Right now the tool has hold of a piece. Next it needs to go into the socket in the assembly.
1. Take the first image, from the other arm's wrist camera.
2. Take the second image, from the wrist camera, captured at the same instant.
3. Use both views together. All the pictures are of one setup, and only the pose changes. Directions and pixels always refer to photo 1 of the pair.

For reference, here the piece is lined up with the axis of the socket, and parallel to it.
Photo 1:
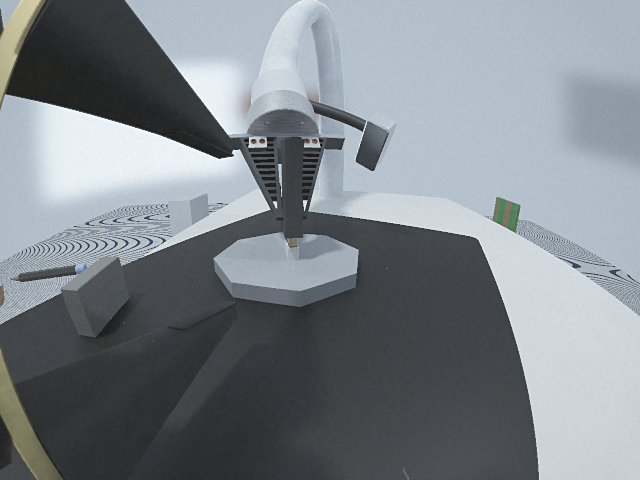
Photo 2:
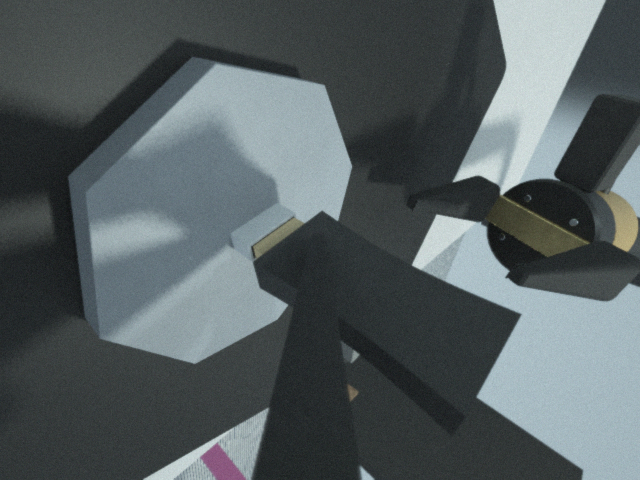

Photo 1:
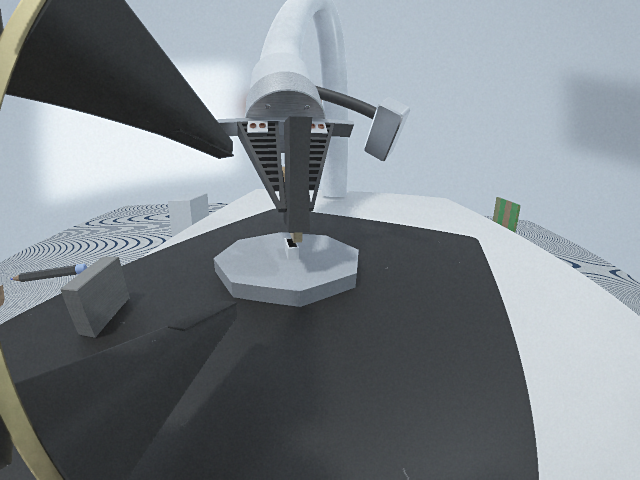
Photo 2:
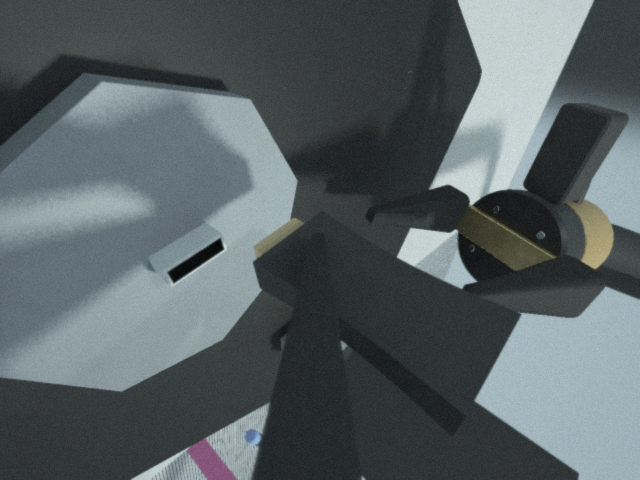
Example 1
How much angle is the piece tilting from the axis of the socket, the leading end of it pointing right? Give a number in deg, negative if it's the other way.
0
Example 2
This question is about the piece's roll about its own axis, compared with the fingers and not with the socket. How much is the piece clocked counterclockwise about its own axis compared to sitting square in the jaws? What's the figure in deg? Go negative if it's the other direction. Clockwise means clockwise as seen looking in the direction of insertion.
0
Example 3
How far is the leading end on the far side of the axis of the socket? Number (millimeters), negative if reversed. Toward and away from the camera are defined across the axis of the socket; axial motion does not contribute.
-26.2
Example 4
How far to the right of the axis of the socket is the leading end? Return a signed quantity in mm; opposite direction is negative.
3.3
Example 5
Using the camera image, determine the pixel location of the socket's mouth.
(291, 242)
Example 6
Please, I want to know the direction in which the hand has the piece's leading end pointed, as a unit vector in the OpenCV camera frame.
[-0.02, 0.94, 0.35]
